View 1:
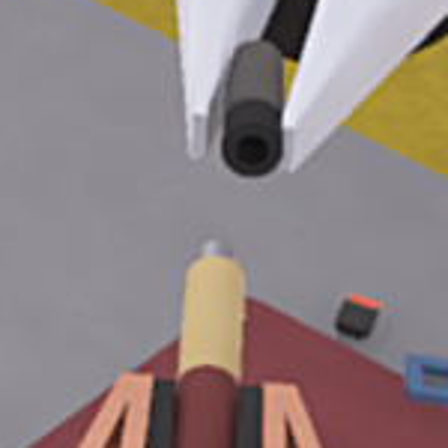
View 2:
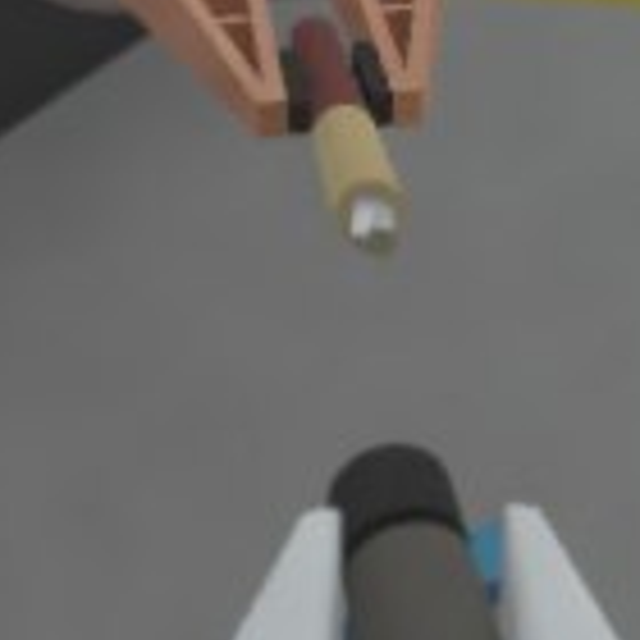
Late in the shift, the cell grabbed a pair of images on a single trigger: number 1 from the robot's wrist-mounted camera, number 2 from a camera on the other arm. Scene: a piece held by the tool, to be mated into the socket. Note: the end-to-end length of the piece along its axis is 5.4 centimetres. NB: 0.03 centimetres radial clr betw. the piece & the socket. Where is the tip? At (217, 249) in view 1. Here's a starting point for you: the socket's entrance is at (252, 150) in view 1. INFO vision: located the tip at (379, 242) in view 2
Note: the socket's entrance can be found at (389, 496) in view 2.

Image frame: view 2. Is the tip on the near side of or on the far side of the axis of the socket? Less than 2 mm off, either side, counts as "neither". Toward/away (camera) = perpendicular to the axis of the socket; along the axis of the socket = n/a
near side

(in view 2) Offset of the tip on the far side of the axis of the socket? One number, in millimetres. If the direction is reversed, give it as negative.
-3.1

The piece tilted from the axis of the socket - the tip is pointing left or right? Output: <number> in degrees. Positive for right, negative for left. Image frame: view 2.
0.0

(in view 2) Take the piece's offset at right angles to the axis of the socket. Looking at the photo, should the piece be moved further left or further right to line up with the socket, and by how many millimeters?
Further left, 4.6 mm

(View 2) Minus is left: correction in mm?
-4.6 mm
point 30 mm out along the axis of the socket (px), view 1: (247, 279)
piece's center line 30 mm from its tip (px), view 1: (205, 424)
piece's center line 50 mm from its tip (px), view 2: (317, 50)
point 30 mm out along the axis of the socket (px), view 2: (337, 286)
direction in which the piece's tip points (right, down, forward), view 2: [0.17, 0.39, -0.90]
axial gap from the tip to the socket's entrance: 29.9 mm
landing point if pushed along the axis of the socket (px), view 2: (443, 442)
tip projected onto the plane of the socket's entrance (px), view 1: (226, 123)

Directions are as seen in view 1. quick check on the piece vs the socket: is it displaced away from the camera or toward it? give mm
toward the camera, 4.1 mm

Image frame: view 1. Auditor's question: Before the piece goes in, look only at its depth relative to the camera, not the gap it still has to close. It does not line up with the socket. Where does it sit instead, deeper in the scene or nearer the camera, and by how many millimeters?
Nearer the camera, 4.1 mm

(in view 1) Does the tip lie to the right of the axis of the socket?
no

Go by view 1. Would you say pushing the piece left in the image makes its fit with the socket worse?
Yes
